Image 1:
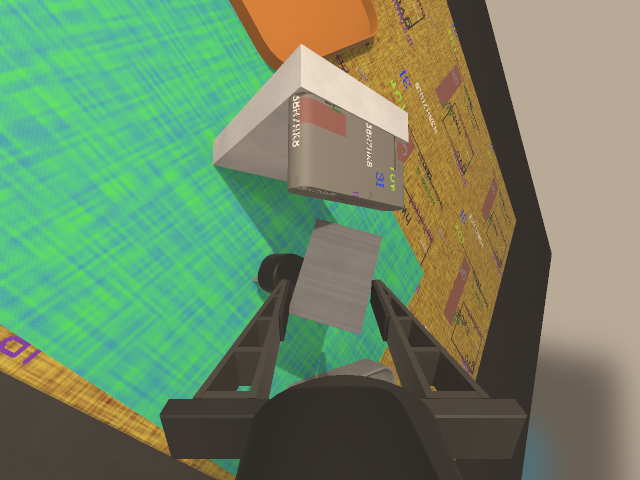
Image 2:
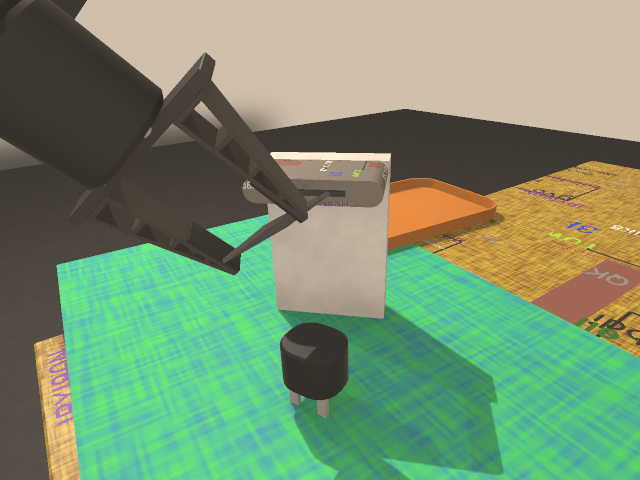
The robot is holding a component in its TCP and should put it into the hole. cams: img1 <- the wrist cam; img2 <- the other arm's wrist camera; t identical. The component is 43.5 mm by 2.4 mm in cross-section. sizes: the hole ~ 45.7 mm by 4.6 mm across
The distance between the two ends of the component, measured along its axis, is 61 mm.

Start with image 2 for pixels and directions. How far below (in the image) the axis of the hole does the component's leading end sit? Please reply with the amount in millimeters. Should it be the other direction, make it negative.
5.7
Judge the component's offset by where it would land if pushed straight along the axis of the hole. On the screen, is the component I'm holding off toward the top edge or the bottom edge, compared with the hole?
bottom
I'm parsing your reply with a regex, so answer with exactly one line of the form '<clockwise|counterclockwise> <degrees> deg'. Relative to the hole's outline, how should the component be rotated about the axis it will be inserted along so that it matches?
clockwise 39 deg
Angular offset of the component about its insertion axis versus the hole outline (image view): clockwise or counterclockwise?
counterclockwise
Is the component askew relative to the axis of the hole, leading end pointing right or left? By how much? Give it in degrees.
right, 21°
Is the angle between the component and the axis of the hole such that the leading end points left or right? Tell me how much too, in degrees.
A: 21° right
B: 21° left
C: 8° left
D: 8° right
A
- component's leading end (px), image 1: (349, 227)
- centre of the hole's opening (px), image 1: (354, 201)
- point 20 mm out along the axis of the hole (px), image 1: (354, 232)
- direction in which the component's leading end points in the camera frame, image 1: [0.27, -0.91, 0.30]
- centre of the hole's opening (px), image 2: (311, 192)
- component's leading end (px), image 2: (307, 209)
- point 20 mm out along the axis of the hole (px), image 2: (304, 203)
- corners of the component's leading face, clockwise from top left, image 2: (286, 223), (328, 190), (330, 194), (288, 226)
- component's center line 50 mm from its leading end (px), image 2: (256, 238)
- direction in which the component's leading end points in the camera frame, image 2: [0.54, -0.38, 0.75]
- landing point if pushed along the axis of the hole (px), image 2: (312, 201)
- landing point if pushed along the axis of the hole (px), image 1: (348, 203)
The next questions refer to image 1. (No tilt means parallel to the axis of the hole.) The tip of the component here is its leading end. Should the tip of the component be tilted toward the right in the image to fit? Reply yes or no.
no
